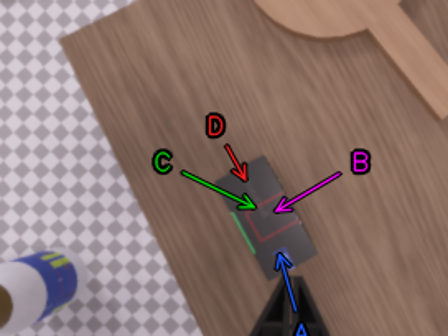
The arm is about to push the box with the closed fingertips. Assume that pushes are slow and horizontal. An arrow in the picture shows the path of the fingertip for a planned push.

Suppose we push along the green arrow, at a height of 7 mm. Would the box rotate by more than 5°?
Yes
